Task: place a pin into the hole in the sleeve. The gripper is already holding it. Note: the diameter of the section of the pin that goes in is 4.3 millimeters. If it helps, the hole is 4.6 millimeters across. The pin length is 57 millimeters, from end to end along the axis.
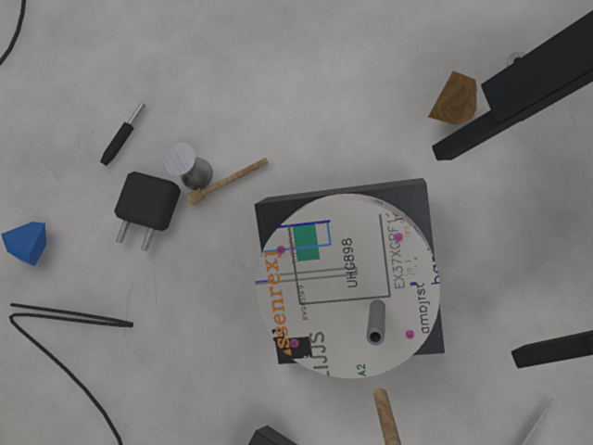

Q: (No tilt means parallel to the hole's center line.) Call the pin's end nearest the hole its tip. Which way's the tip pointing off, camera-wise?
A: Toward the camera.
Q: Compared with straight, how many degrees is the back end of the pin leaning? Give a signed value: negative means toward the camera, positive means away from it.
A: +6.0°
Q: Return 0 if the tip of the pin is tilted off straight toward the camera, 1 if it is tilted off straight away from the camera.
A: 0
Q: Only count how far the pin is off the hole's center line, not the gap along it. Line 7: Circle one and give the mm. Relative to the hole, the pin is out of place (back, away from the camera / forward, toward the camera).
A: Forward, toward the camera, 2.4 mm
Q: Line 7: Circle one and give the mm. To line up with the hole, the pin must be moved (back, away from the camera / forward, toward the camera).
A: Back, away from the camera, 2.4 mm
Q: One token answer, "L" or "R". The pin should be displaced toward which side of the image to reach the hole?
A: L
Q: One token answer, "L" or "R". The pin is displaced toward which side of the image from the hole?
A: R
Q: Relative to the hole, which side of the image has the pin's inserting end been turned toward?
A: Left
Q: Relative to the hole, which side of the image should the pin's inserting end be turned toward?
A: Right
